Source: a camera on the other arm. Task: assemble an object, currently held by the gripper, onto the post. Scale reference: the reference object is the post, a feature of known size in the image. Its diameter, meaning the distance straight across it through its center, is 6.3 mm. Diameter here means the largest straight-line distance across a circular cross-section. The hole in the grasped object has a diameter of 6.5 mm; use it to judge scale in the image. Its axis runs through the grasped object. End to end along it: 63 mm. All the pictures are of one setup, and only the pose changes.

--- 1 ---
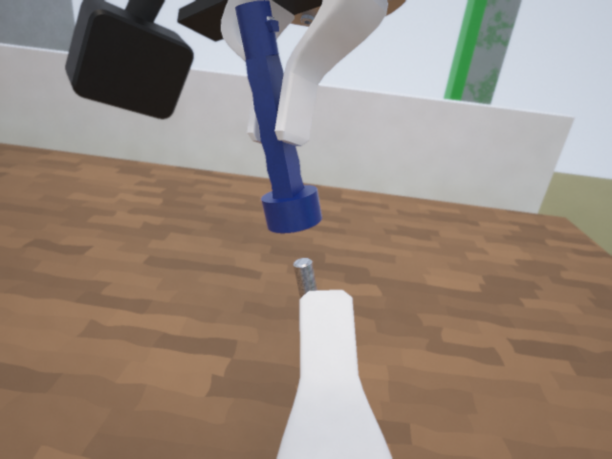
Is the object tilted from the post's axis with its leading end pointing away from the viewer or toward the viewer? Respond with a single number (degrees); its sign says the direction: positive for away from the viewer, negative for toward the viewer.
0
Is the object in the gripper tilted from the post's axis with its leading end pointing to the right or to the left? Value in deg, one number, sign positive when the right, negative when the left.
0
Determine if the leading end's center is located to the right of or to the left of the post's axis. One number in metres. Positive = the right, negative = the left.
0.0000
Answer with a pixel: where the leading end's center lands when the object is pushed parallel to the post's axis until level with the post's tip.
[302, 261]
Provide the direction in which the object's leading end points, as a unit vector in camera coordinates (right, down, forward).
[0.17, 0.92, 0.34]

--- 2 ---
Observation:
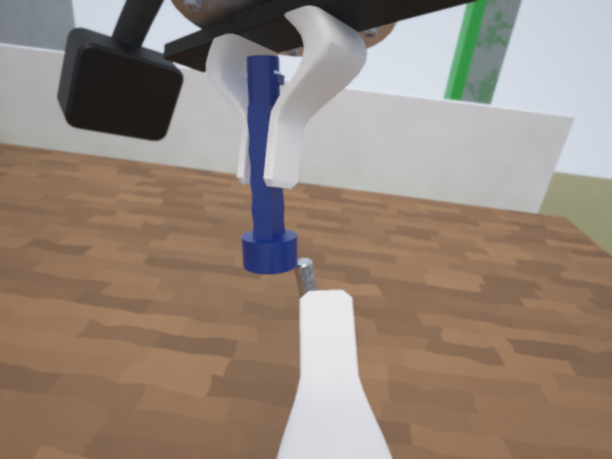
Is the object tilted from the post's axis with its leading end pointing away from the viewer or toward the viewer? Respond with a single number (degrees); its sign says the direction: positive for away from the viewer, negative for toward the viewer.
-4
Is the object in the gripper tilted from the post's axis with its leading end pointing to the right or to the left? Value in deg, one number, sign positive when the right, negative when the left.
-10
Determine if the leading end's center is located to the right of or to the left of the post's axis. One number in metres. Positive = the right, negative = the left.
-0.0104
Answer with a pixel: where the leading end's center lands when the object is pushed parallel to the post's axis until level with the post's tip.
[271, 269]
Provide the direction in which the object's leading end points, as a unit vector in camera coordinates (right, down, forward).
[0.01, 0.97, 0.25]

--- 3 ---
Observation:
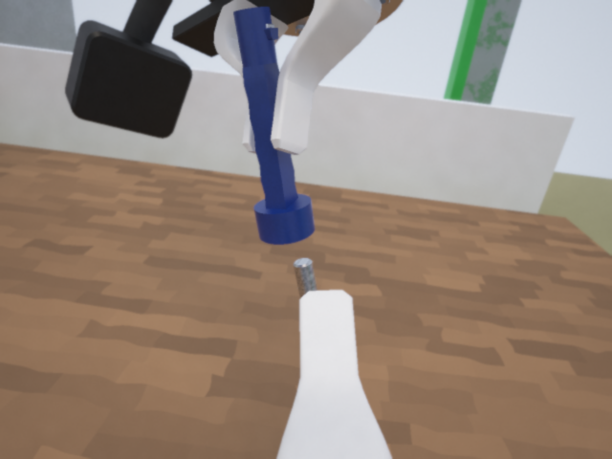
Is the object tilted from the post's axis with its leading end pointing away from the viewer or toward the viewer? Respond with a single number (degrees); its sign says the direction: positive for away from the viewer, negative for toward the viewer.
3
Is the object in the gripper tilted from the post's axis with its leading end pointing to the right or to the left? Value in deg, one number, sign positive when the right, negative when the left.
-2
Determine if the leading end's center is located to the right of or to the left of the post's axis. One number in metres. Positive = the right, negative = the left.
-0.0030
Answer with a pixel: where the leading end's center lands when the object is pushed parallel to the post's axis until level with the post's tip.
[293, 266]
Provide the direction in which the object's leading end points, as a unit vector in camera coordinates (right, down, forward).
[0.13, 0.91, 0.39]

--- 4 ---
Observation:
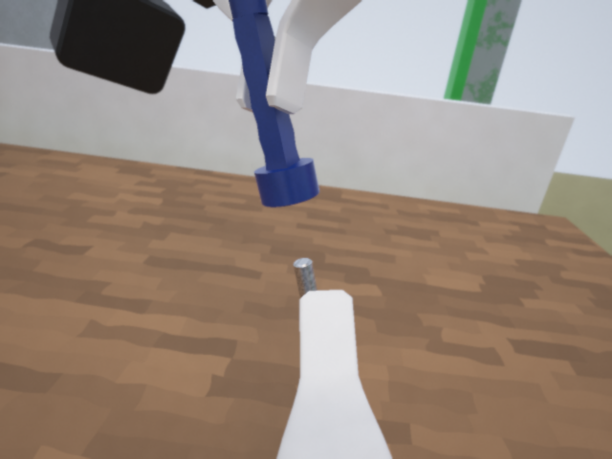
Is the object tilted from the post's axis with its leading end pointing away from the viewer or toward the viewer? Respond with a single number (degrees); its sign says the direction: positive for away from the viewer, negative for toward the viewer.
-2
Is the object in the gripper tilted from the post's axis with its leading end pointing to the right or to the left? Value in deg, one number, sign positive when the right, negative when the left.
1
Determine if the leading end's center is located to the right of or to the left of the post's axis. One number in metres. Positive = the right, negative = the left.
0.0003
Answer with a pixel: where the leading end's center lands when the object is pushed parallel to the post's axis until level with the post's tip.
[304, 267]
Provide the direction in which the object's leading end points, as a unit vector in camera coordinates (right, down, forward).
[0.20, 0.93, 0.32]

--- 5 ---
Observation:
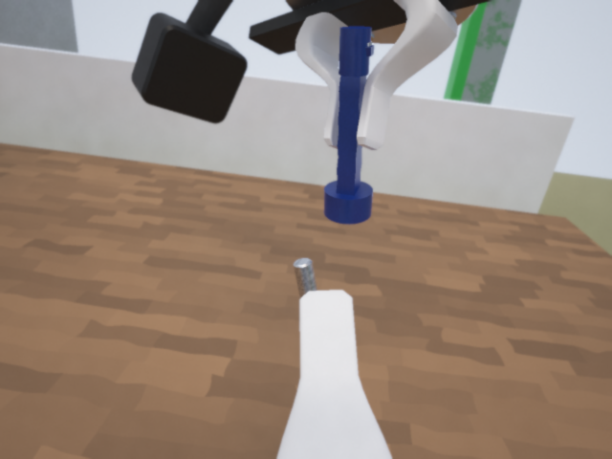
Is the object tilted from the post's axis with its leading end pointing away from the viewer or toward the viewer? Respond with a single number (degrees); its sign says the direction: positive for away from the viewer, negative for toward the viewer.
10
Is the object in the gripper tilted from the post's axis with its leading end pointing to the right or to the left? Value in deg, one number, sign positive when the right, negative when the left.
-9
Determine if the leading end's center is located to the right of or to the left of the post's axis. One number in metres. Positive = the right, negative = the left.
0.0184
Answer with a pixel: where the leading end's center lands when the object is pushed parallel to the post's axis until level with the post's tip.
[349, 228]
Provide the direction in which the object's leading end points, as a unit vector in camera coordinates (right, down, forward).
[0.01, 0.86, 0.50]

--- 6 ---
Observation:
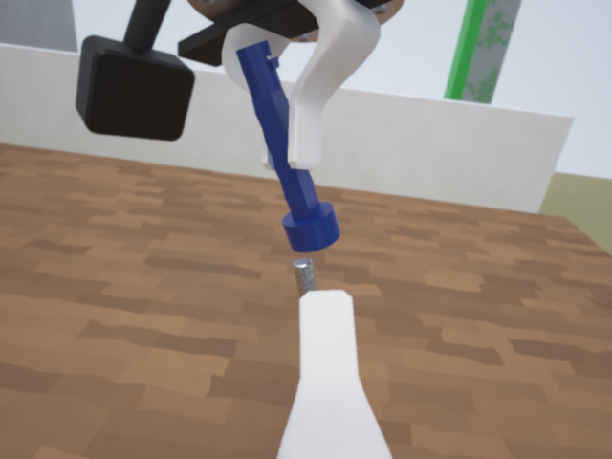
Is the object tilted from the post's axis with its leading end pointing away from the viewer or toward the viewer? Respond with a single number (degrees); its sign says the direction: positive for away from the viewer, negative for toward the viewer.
3
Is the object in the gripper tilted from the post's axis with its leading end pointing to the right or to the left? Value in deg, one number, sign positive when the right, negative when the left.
8
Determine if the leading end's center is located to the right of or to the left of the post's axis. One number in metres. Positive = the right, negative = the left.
0.0058
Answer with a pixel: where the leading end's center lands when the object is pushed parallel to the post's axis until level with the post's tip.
[318, 252]
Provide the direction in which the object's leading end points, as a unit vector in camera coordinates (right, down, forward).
[0.30, 0.87, 0.38]

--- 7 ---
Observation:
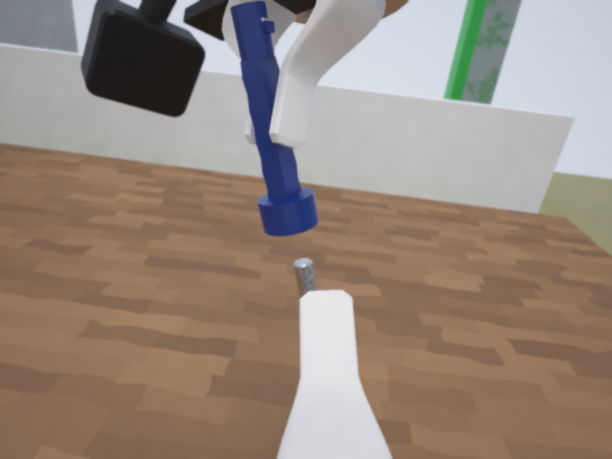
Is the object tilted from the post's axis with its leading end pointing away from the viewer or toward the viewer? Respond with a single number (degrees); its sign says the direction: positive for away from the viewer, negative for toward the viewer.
0
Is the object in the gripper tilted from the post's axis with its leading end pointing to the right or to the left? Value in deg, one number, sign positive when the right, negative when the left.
0
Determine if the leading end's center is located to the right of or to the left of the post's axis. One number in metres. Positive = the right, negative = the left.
-0.0013
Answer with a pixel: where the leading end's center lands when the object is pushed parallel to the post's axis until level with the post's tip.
[298, 263]
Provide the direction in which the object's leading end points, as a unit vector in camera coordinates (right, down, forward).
[0.17, 0.92, 0.34]

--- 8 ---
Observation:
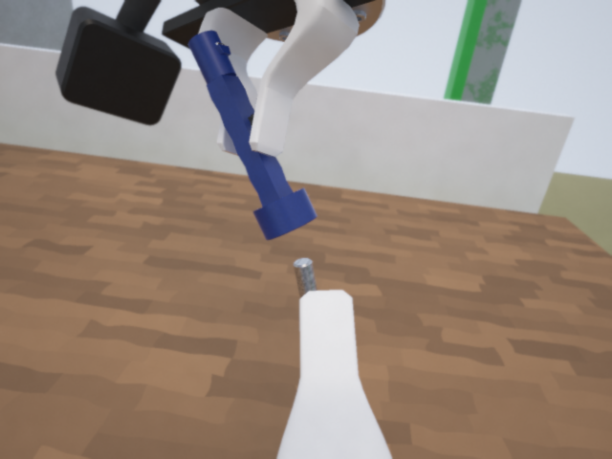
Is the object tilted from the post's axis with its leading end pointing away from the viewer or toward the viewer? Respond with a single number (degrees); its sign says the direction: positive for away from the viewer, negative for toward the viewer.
-15
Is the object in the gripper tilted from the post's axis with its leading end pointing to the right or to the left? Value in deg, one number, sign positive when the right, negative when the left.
14
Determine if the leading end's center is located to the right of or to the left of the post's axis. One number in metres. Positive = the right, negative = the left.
-0.0012
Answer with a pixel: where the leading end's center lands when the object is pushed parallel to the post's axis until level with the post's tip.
[299, 265]
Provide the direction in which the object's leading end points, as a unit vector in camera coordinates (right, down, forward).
[0.42, 0.90, 0.10]
